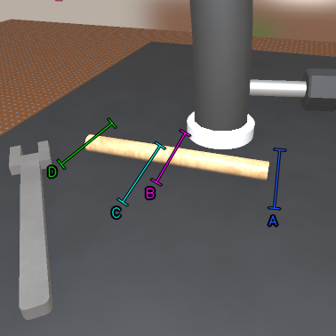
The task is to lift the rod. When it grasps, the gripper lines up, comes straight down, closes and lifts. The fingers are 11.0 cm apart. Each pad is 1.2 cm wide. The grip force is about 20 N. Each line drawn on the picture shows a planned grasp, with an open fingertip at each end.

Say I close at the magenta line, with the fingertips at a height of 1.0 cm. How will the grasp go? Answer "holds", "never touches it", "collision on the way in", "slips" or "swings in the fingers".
holds
